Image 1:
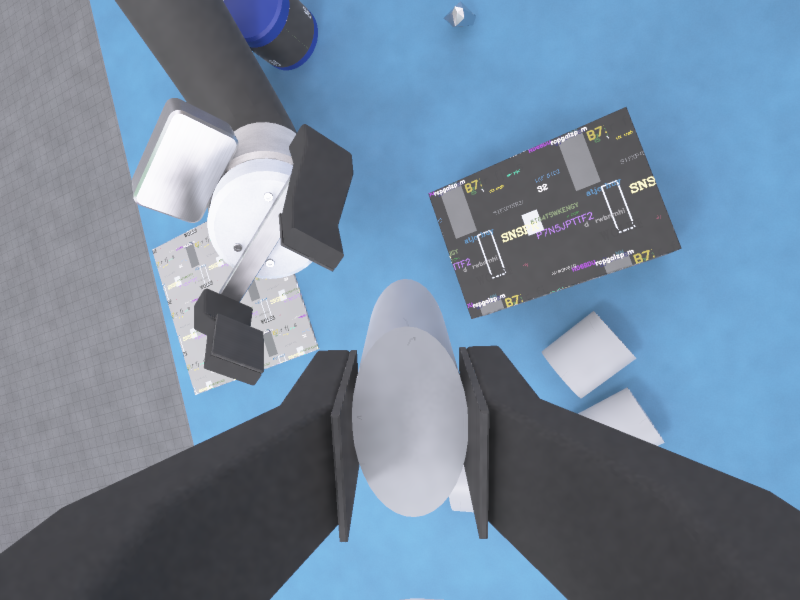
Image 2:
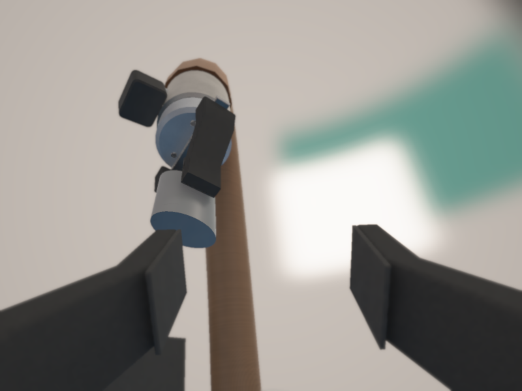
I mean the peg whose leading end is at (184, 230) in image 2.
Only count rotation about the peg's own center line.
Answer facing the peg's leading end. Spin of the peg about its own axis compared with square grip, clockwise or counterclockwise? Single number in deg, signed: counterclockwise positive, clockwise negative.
-1
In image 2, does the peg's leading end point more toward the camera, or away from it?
toward
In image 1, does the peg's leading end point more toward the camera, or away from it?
away
